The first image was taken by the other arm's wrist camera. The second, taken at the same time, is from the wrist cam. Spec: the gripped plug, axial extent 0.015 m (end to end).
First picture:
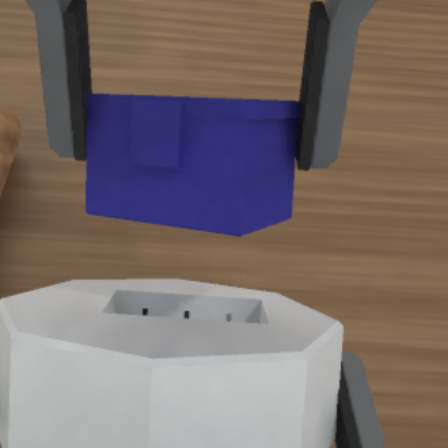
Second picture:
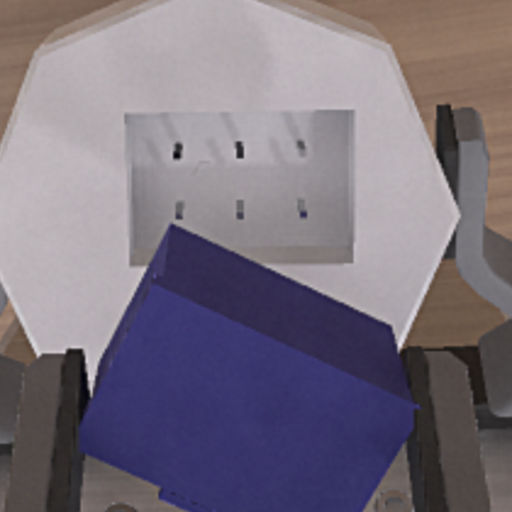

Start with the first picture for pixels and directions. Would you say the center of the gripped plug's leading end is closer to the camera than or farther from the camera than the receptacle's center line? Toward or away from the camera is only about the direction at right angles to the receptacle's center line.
closer
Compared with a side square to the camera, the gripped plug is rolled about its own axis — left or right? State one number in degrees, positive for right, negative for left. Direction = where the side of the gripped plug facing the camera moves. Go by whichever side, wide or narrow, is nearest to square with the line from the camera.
-29
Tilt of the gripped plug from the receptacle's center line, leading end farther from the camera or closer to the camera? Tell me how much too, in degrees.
4° farther
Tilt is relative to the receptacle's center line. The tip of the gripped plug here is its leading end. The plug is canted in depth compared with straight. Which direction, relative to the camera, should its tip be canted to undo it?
Toward the camera
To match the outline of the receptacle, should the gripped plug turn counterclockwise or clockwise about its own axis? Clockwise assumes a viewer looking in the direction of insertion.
counterclockwise
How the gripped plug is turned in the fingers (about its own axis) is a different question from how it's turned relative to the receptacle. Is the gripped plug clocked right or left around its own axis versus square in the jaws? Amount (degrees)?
27° left
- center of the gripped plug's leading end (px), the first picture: (189, 217)
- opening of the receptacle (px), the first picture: (186, 305)
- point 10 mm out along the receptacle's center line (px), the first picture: (190, 234)
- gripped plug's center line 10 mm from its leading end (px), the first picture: (192, 135)
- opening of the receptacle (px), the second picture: (240, 189)
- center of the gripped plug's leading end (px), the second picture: (244, 342)
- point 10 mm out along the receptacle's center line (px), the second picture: (241, 218)
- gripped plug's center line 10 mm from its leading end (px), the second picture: (244, 398)
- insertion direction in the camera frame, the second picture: [0.02, -0.20, 0.98]
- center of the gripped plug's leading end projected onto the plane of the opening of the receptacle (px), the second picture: (241, 291)
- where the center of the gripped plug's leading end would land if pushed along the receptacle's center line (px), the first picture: (183, 323)
